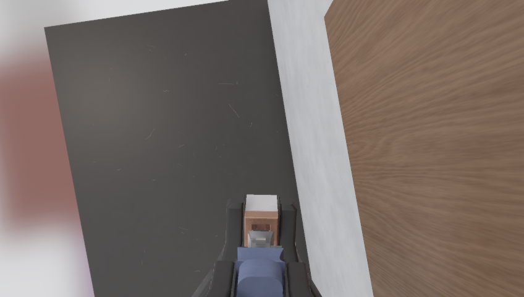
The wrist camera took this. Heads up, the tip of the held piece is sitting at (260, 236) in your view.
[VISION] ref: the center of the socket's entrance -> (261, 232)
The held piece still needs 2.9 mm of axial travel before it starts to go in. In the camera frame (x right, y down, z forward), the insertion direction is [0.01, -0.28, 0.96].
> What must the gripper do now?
It's lined up and straight, so slide it straight in.
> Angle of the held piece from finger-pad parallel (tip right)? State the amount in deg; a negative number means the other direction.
0
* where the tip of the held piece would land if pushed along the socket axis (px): (261, 232)
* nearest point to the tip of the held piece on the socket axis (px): (260, 236)
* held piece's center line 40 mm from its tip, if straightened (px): (259, 295)
